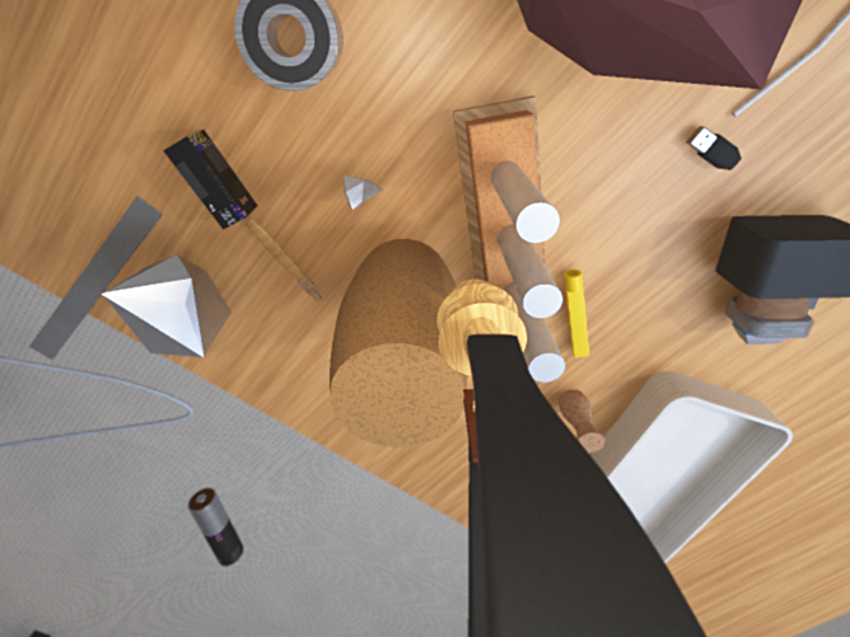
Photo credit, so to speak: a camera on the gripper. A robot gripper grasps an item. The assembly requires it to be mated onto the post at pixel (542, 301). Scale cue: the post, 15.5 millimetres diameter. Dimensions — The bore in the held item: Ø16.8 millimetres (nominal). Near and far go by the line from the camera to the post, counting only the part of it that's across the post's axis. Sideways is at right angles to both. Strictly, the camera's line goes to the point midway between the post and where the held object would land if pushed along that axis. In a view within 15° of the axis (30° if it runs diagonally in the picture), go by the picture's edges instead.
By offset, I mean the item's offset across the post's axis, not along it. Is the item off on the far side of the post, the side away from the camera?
No
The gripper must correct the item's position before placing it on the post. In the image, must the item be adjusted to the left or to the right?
To the right
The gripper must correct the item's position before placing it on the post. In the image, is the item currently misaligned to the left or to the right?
To the left
